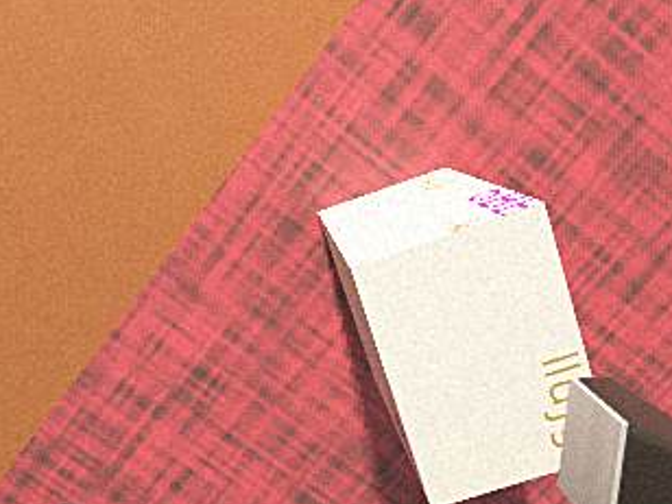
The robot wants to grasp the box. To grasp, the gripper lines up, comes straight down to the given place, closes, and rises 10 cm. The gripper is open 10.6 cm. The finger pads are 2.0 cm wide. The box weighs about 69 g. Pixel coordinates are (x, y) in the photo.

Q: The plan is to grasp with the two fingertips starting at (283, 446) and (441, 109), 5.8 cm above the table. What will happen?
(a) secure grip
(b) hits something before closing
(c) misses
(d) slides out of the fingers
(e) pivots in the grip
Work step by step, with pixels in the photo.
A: Way in: clear.
The fingers overlap it by 2.6 cm from their tips.
They meet a corner or a slope.
That's too steep for friction to hold.
Answer: d
